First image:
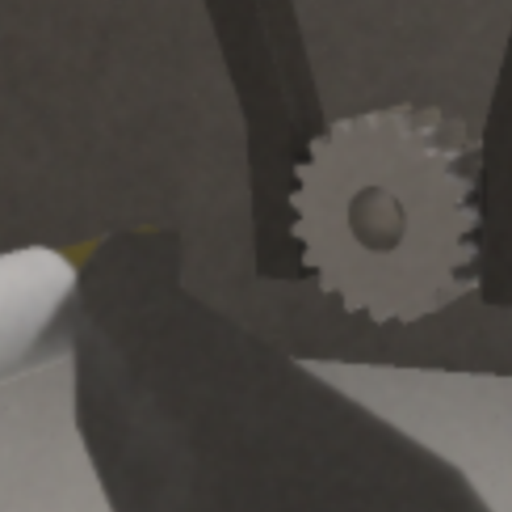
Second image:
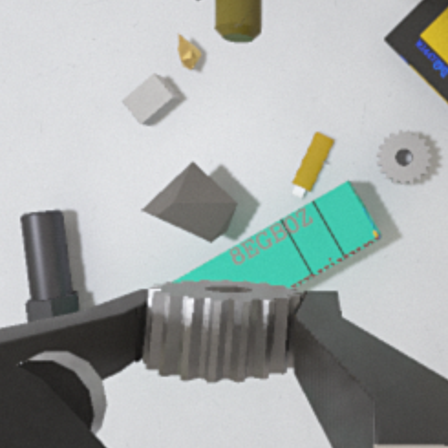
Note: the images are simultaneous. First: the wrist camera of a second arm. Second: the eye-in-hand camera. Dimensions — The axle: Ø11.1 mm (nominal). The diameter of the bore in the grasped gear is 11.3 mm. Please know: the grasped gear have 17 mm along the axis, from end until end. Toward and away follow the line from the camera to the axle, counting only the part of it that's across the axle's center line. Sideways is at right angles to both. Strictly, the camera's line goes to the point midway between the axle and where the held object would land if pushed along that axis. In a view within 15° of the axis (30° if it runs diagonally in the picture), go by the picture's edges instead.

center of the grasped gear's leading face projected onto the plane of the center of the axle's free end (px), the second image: (233, 42)
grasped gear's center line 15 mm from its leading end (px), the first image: (416, 202)
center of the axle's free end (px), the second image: (238, 38)
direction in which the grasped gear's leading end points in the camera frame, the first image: [-0.55, 0.05, -0.83]
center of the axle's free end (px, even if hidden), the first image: (158, 267)
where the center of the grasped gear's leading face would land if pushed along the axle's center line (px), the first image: (170, 294)
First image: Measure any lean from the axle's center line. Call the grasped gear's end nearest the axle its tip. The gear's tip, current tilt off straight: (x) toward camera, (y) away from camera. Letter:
y
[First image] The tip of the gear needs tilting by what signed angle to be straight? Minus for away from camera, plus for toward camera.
+4°
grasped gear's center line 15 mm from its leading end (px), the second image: (223, 352)
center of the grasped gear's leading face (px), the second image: (228, 289)
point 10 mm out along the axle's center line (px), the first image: (202, 253)
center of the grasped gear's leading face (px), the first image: (376, 219)
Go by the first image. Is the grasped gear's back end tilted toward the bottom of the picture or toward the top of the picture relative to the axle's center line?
up
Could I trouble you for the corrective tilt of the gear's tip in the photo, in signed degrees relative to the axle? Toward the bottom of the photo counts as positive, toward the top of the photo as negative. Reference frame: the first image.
-2°
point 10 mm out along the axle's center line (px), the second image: (237, 80)
